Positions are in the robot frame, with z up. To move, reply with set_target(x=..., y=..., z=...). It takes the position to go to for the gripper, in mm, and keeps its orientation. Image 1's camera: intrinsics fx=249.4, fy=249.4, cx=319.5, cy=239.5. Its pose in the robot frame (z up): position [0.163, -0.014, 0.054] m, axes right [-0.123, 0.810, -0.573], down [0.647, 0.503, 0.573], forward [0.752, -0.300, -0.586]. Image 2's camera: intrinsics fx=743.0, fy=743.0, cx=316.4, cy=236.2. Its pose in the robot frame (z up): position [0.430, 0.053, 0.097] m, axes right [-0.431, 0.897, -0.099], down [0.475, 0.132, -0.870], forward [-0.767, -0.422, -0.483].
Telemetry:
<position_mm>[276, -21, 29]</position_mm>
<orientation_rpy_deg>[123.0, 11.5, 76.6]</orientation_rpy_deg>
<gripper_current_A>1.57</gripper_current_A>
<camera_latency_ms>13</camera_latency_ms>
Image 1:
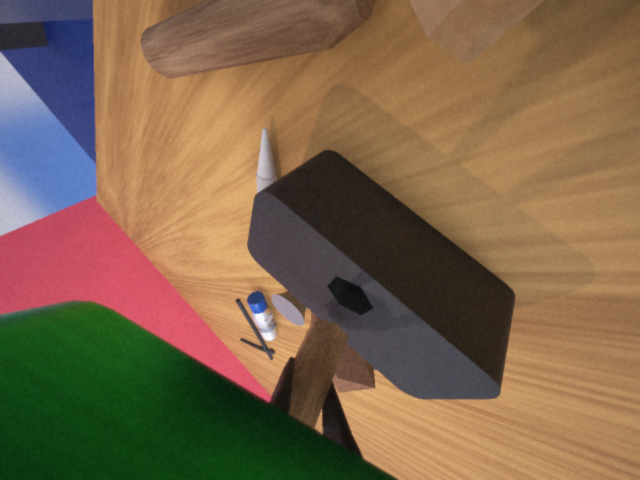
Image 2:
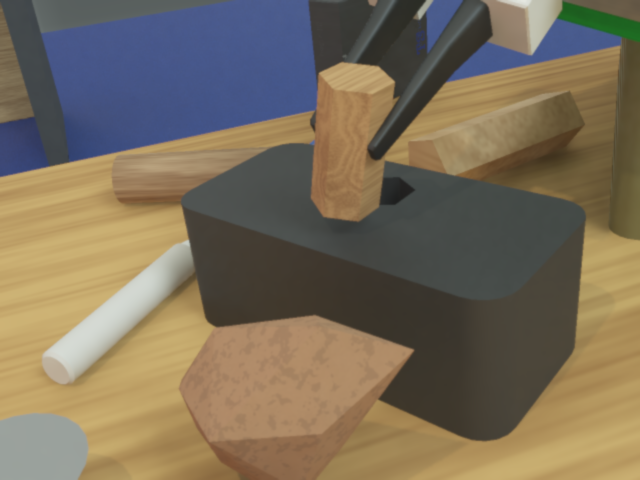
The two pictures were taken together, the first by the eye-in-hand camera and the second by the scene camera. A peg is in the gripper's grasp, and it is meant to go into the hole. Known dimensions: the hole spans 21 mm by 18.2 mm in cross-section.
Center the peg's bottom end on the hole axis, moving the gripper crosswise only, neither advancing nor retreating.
set_target(x=254, y=-20, z=29)
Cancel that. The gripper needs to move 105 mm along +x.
set_target(x=381, y=-21, z=29)
